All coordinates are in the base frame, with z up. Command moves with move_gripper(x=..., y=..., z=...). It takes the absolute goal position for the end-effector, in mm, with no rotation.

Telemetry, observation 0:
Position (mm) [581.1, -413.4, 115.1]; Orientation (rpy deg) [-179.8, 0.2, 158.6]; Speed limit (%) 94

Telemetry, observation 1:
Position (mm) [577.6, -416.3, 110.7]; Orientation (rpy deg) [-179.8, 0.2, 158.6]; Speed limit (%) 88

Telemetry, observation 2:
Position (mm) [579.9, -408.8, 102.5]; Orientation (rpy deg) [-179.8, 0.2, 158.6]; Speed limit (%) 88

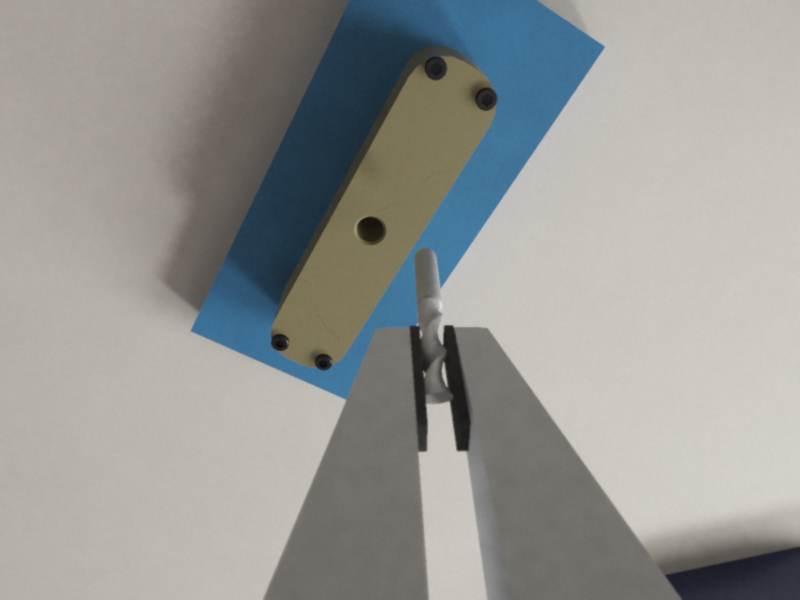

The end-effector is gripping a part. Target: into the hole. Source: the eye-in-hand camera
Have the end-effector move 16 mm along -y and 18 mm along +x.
move_gripper(x=597.9, y=-424.8, z=102.5)
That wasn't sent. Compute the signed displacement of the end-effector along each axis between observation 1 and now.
[2.3, 7.5, -8.2]
